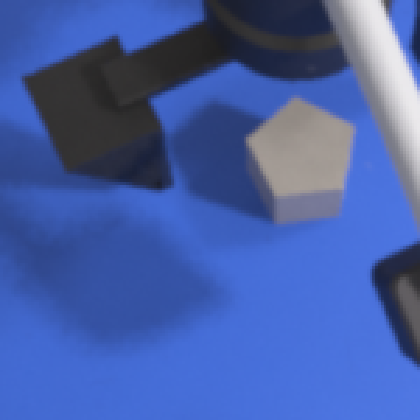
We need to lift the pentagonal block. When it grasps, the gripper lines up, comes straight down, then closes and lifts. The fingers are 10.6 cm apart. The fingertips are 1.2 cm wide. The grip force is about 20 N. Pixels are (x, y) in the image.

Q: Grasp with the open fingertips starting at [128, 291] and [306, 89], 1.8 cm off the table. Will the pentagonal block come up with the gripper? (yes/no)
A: no
